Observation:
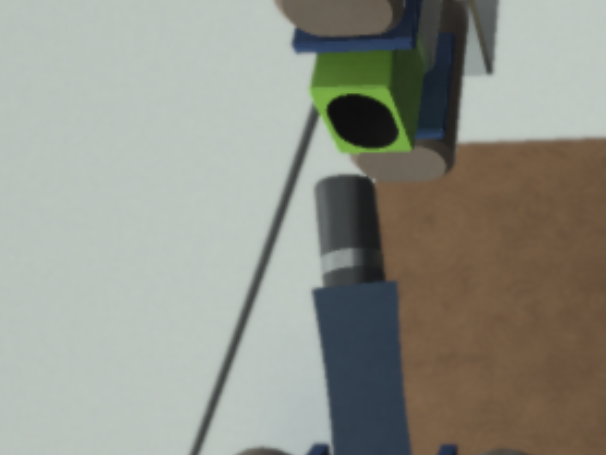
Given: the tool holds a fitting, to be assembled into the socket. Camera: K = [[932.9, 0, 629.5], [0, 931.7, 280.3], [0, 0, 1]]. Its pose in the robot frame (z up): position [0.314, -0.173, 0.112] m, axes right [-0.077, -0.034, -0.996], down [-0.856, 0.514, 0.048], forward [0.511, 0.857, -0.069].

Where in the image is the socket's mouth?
(363, 122)
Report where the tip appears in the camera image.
(344, 188)
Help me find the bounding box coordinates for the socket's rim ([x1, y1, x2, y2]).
[326, 93, 398, 148]
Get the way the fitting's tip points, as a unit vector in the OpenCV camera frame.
[-0.17, -0.96, 0.24]
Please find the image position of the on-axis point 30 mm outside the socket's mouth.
(335, 286)
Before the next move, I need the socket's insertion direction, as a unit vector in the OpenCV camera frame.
[-0.02, -0.86, 0.51]
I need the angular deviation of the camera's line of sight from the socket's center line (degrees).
51
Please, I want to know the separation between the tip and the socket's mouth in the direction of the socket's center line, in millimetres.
15
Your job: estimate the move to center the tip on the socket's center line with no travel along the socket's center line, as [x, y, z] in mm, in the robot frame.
[0.0, 2.9, -0.1]
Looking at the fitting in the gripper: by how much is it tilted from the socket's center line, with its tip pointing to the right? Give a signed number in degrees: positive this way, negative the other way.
-14
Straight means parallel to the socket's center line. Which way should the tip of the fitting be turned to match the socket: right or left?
Right
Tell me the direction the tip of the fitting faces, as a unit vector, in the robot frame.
[0.95, -0.28, 0.11]
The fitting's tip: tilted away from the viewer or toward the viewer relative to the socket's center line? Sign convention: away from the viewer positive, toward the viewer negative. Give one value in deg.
-13
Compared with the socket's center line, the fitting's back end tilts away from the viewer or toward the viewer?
Away
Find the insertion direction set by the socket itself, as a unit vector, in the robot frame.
[1.00, 0.00, -0.06]
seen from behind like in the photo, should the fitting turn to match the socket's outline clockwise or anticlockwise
anticlockwise
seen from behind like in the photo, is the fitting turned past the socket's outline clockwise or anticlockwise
clockwise
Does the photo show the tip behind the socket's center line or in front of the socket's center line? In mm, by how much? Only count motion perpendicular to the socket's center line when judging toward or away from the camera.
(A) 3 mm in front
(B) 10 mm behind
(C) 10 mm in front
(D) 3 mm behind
A
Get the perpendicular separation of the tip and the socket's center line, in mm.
3
